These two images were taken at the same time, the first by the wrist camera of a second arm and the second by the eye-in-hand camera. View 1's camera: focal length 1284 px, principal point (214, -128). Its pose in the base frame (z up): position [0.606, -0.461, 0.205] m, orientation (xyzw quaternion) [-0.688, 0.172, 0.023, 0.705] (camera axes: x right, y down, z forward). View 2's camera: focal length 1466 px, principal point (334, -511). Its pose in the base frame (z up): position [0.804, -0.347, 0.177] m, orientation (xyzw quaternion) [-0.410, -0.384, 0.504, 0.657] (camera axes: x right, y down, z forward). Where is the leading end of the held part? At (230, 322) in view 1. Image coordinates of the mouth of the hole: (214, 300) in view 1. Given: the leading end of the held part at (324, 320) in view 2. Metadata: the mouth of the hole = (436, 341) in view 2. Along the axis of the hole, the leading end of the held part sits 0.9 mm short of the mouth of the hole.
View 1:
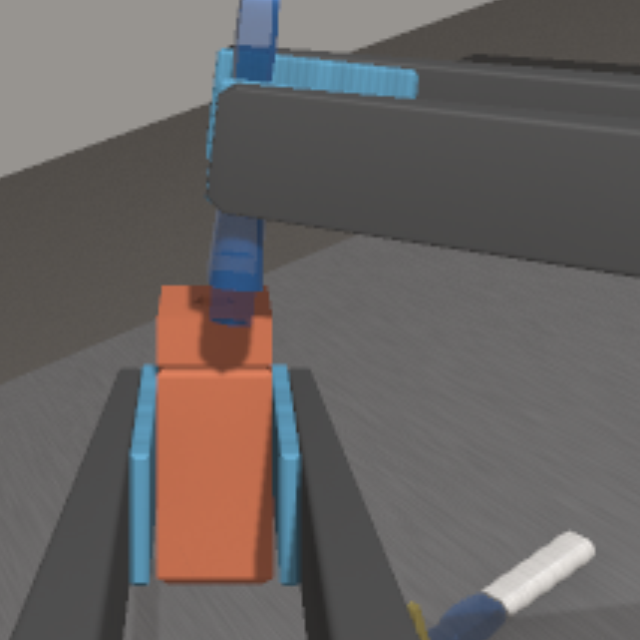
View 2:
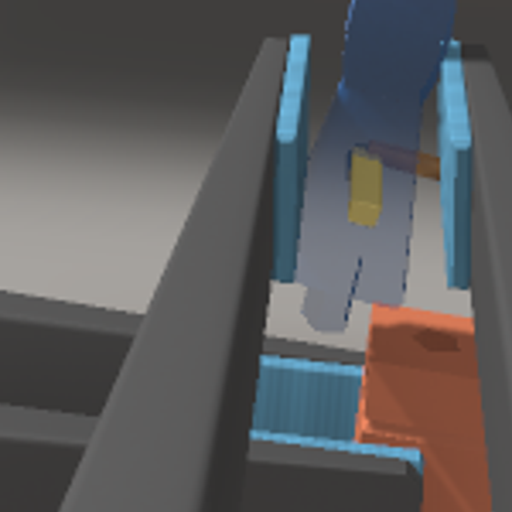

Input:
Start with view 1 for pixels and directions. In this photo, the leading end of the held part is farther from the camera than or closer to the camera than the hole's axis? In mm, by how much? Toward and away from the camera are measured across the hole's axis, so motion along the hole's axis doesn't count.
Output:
12.5 mm closer

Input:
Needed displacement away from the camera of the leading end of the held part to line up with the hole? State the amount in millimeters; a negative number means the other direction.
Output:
12.5

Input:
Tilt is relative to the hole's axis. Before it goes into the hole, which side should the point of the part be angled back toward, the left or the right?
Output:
It should be angled back toward the right.

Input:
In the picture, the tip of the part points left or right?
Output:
left

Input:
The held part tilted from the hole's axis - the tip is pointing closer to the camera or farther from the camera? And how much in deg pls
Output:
6.2° closer

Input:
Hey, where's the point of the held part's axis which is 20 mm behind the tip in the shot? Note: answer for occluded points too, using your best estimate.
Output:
(245, 150)

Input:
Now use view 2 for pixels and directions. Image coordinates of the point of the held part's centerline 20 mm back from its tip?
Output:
(369, 143)

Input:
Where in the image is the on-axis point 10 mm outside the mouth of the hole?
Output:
(448, 246)

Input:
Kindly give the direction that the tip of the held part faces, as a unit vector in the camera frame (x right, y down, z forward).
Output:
[-0.24, 0.97, 0.00]

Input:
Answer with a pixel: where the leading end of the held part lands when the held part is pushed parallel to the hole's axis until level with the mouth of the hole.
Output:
(323, 329)

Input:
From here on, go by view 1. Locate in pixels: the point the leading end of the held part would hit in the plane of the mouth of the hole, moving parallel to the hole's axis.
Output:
(230, 330)

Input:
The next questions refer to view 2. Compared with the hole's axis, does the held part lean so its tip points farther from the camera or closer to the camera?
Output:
Farther

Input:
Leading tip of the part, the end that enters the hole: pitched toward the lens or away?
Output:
Away
